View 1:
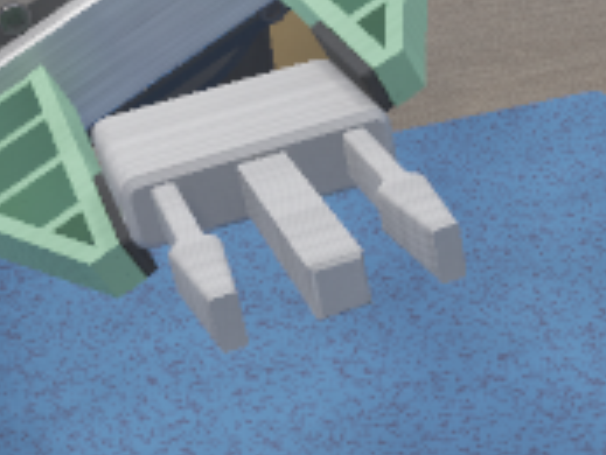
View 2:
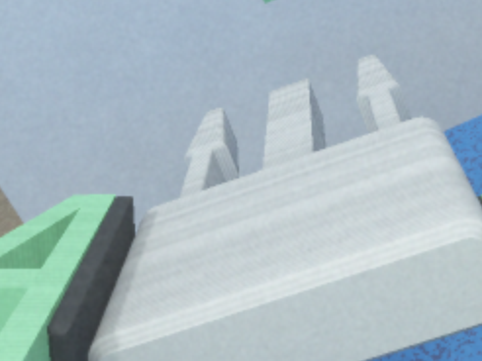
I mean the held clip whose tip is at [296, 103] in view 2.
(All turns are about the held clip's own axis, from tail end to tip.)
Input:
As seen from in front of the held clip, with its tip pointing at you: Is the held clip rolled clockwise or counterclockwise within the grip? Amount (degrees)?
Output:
clockwise, 20°
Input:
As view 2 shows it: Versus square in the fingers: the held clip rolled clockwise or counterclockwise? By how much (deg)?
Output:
counterclockwise, 20°
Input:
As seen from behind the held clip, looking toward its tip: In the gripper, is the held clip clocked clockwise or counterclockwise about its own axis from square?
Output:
counterclockwise
